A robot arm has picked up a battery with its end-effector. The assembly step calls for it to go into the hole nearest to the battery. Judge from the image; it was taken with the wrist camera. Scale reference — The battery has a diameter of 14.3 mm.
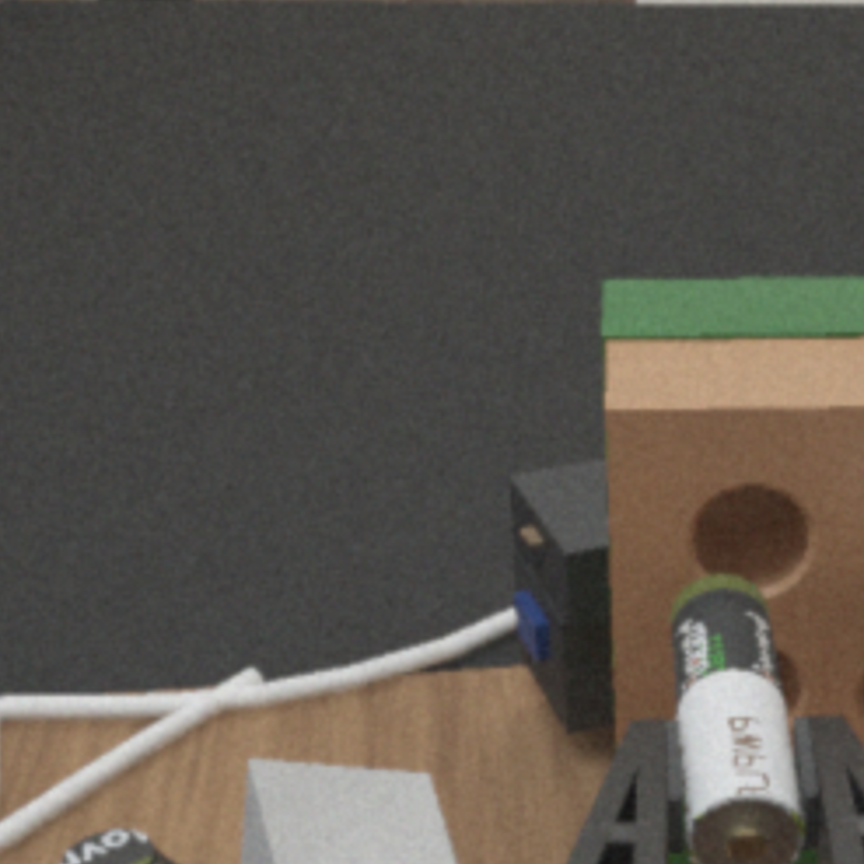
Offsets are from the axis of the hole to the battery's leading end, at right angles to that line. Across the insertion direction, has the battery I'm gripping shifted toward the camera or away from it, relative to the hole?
It has shifted away from the camera.
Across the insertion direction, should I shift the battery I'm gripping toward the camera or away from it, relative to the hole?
I should shift it toward the camera.
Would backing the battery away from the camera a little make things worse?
Yes
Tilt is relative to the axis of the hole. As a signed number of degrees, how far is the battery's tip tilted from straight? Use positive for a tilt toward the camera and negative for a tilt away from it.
+3°
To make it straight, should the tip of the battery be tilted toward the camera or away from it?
The tip should be tilted 3° away from the camera.
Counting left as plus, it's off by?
6 mm
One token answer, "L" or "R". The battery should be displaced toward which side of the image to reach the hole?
R
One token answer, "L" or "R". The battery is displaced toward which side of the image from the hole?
L
